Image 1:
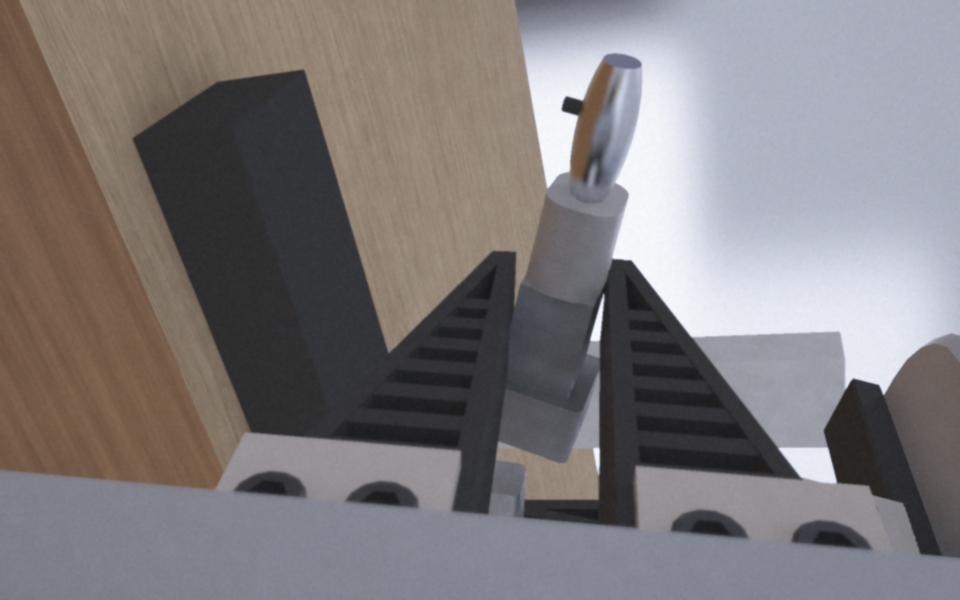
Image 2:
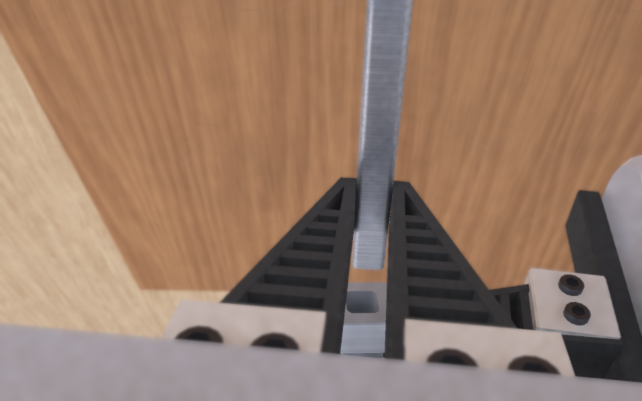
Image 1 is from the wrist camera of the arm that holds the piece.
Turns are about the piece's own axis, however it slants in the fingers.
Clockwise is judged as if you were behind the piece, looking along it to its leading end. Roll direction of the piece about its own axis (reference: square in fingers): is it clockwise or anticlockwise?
clockwise

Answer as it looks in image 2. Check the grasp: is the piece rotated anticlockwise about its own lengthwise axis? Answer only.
yes

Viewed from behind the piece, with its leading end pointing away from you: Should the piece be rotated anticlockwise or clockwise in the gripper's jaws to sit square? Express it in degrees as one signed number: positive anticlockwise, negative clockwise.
12.4

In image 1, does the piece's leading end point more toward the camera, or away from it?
away
